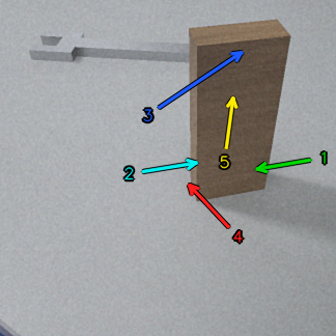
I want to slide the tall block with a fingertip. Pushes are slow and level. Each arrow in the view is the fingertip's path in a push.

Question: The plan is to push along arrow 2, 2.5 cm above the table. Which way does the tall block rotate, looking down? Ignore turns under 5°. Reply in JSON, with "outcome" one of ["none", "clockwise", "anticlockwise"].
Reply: {"outcome": "none"}
